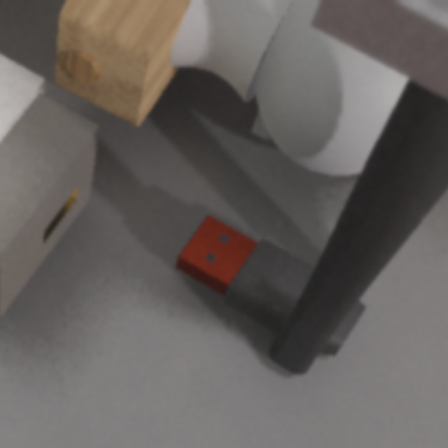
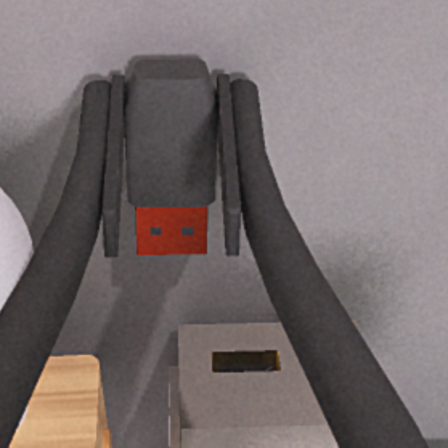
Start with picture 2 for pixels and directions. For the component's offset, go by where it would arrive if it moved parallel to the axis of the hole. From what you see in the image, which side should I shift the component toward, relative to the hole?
The right
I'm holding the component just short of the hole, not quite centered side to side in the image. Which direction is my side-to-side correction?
Rightward.
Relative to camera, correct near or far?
Near
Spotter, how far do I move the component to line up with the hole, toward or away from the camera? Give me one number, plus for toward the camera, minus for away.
+4 mm
